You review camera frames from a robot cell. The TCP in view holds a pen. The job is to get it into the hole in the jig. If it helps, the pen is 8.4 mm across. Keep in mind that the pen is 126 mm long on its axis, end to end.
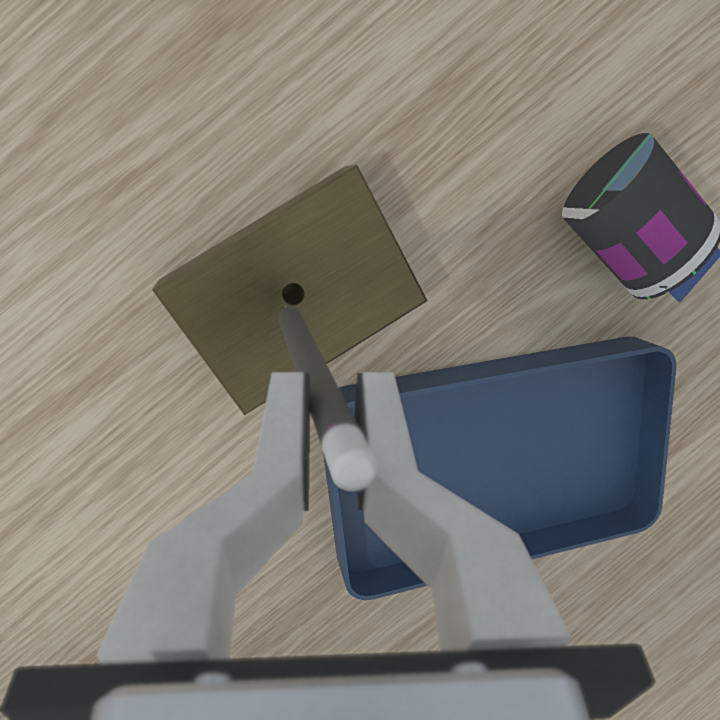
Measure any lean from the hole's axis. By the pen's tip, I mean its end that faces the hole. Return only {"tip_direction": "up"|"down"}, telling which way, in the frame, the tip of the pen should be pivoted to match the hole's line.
{"tip_direction": "down"}
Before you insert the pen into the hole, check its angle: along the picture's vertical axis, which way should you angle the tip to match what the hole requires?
Down
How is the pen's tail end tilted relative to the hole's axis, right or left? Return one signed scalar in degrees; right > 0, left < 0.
0
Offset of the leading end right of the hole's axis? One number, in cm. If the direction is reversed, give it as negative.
-0.42
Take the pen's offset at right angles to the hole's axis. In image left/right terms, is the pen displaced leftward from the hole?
Yes
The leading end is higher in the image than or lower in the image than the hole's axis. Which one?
Lower
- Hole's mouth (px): [293, 294]
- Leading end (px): [285, 307]
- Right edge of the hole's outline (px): [304, 293]
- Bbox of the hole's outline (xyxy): [282, 282, 304, 305]
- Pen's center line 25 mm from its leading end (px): [292, 324]
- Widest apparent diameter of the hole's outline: 23 px
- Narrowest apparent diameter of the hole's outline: 22 px
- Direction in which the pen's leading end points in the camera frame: [-0.22, -0.33, 0.92]
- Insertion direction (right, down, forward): [-0.23, -0.30, 0.93]
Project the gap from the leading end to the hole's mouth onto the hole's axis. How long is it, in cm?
Can't tell exactly from nearly end-on: roughly 0.00 to 1.70 cm. A look from the side would help.
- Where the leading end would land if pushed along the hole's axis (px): [283, 302]
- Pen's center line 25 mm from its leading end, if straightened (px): [293, 322]
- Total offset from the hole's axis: 0.54 cm
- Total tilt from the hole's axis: 2 deg
